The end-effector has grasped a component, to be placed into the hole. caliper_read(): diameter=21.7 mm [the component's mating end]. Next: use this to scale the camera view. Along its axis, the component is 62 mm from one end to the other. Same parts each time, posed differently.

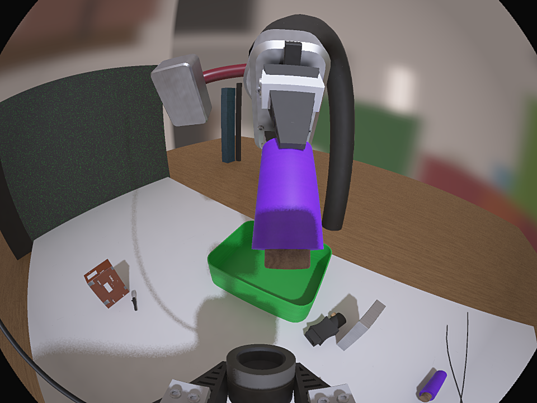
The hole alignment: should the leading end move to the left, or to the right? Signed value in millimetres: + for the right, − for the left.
-11.2
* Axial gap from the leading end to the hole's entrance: 48.1 mm

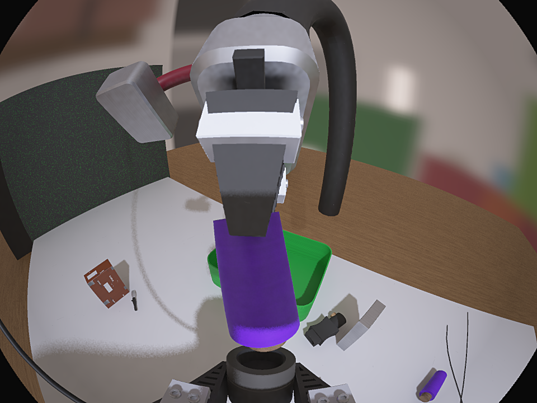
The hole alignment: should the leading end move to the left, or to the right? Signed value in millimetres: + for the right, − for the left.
-2.5
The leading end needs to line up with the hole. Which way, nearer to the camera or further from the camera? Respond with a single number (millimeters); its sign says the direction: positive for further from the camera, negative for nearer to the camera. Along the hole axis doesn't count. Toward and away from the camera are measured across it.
-2.0
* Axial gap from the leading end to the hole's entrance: 10.6 mm

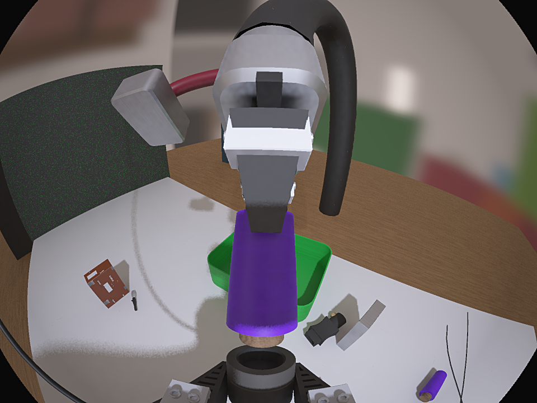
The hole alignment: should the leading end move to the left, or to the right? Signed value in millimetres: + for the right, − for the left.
0.0
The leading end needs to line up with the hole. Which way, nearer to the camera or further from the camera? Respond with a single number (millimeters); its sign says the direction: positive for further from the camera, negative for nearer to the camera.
0.0
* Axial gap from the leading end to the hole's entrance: 11.4 mm

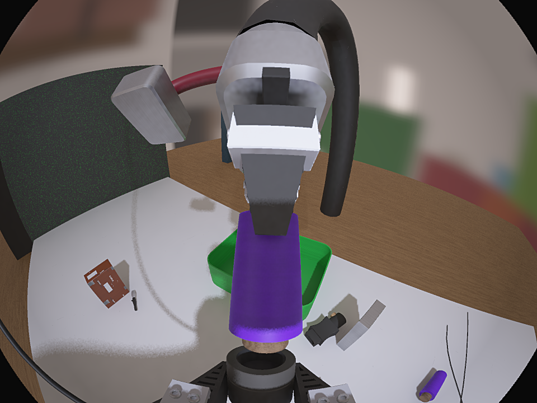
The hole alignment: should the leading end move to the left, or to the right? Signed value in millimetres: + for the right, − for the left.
-1.8
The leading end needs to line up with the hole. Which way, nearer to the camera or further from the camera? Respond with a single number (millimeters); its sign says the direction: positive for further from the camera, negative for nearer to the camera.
3.2
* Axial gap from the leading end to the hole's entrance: 10.1 mm

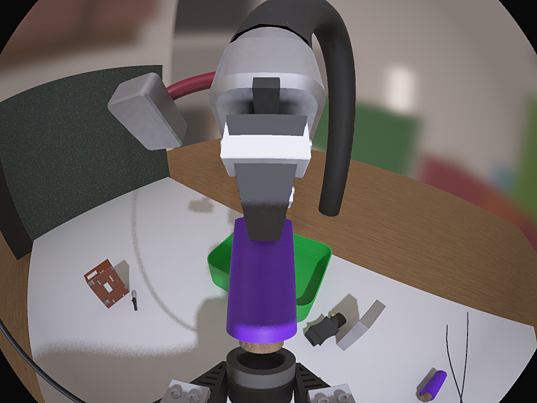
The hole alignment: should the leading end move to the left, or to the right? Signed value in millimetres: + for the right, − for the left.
0.0
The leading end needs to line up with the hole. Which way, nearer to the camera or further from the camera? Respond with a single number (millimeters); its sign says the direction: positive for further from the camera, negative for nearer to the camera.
-0.2
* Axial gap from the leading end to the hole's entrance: 8.0 mm

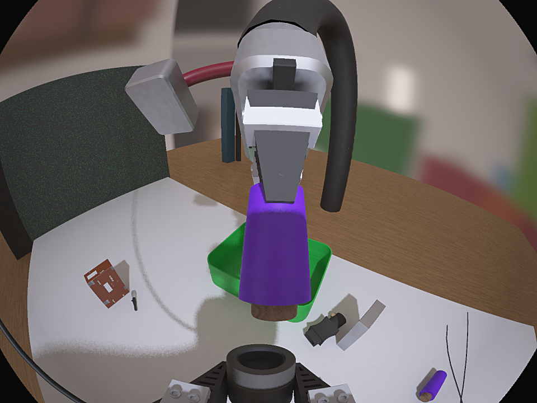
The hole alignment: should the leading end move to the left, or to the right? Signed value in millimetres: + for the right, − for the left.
-5.7
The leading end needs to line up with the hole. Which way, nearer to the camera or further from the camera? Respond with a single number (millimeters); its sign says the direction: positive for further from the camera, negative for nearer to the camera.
0.3
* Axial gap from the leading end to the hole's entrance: 24.5 mm
